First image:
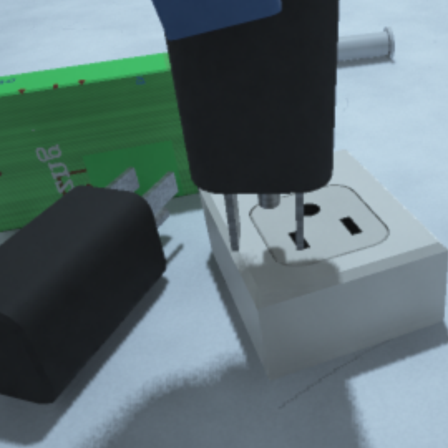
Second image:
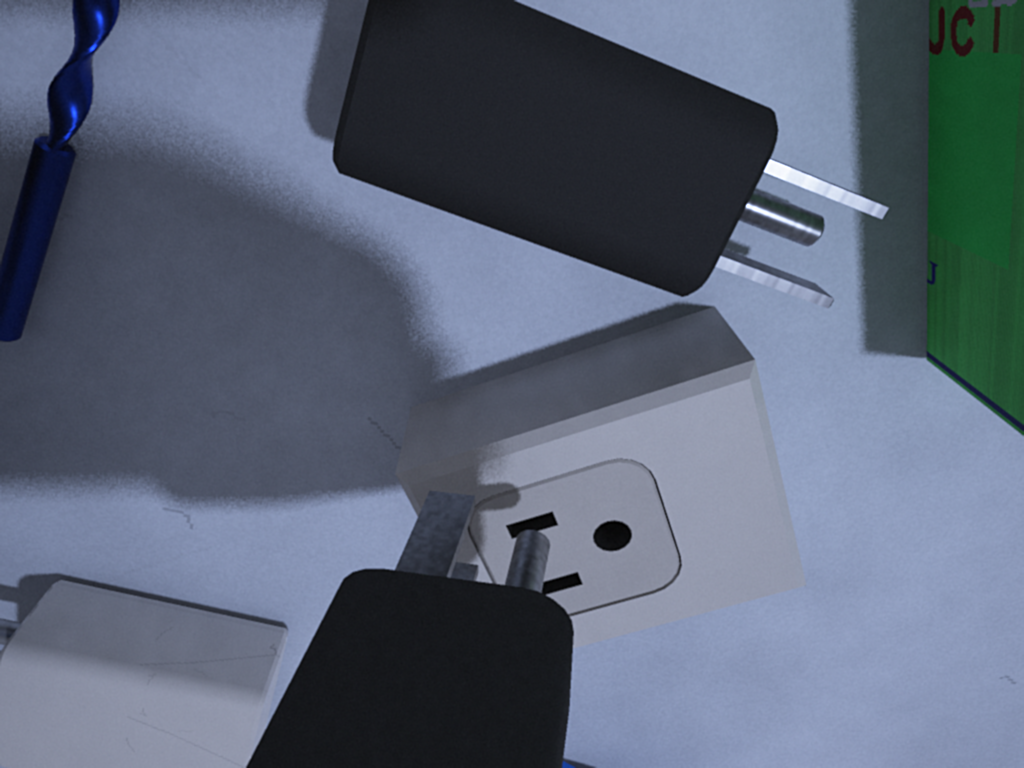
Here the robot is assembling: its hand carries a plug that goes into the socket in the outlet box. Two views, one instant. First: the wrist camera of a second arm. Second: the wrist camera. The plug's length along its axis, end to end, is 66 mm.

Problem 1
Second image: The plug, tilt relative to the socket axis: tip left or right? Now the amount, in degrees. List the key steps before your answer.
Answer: Tip at (491, 535)
30 mm back along its center line: (431, 736)
If it were straight, that would be at (488, 727)
The difference has a component of 59.2 px left
At about 9.82 px/mm, that's 59.2 / 9.82 = 6.0 mm
Its tail end leans asin(6.0 / 30) = 12° that way, so its tip points right
So: 12 degrees right

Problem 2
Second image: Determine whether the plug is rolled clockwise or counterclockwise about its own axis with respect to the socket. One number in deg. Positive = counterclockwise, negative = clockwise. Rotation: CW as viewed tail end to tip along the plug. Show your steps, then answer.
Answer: Across its tip, its midline runs from (434, 528) to (550, 542)
Matched to the socket, that would run from (438, 543) to (547, 527)
So it's rolled about 20° clockwise
So: -20

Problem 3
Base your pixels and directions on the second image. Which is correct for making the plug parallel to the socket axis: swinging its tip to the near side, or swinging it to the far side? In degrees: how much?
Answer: 3 degrees to the far side

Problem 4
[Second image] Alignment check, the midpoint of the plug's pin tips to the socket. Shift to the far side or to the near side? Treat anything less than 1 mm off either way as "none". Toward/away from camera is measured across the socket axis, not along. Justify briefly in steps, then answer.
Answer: The second image: tip at (491, 535), socket at (576, 546)
The first image: tip at (268, 222), socket at (316, 221)
Let g be the gap along the axis, d the offset away from the second image's camera, and s the offset to the right in the second image
s ≈ -12.3 mm
In the second image it looks -3.0 mm out along the axis: 0.64 g + 0.76 d + 0.06 s = -3.0
In the first image it looks -9.9 mm across the axis (right is positive): 1.0 d - 0.05 s = -9.9
Solving: g = 9.0 mm, d = -10.5 mm
So: Far side
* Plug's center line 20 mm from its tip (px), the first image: (263, 144)
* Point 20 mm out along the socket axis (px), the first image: (310, 143)
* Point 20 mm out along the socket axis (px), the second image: (591, 646)
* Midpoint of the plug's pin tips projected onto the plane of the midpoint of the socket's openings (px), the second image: (492, 496)
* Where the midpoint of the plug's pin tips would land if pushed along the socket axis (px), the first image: (273, 258)

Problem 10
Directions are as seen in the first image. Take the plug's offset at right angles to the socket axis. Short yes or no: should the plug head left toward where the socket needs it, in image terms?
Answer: No

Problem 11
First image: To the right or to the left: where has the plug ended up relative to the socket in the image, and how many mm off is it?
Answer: To the left, 10.5 mm
